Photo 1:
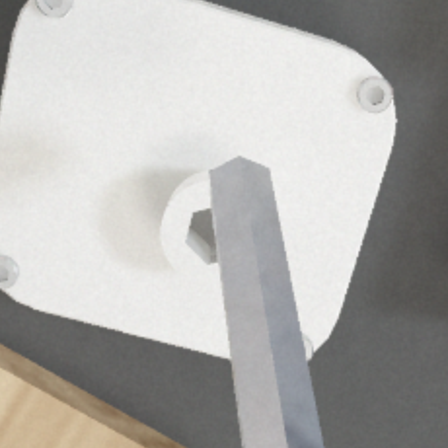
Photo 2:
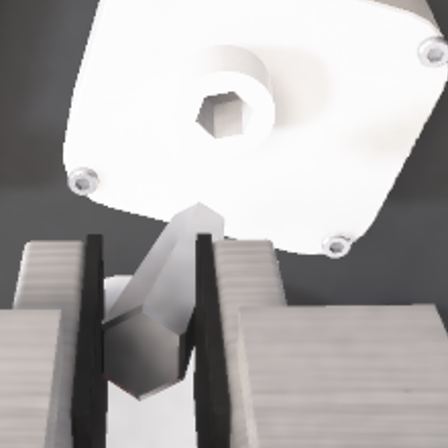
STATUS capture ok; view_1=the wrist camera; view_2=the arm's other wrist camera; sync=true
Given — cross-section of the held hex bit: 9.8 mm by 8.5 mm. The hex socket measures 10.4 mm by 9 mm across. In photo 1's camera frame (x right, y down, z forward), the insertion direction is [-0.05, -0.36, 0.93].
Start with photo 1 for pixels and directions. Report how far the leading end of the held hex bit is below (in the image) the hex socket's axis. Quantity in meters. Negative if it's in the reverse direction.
-0.012

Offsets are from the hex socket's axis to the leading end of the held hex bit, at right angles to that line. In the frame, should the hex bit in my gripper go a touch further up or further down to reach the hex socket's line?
down

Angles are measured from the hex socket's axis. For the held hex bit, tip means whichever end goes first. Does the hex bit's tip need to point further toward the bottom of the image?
Yes

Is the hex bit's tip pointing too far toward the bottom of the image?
No

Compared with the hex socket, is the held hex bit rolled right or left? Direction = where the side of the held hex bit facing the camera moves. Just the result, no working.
Left

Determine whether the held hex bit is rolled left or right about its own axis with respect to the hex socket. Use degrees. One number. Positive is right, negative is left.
-16.8

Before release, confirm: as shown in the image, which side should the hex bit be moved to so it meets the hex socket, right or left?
Left

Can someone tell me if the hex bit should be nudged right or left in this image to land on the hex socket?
It should be nudged left.
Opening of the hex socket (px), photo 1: [215, 235]
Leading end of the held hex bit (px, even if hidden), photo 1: [239, 180]
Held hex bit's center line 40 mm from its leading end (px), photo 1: [274, 397]
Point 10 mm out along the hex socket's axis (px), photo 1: [213, 250]
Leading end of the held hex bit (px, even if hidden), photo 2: [198, 230]
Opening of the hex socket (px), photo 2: [224, 115]
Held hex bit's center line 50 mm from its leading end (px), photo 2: [164, 304]
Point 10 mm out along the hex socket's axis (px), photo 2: [226, 147]
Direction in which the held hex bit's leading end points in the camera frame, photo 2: [0.12, -0.10, 0.99]
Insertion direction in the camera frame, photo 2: [0.02, -0.56, 0.83]
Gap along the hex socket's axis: 0.017 m
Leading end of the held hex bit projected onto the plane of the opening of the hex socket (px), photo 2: [197, 171]
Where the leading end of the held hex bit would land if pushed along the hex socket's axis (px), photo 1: [241, 160]
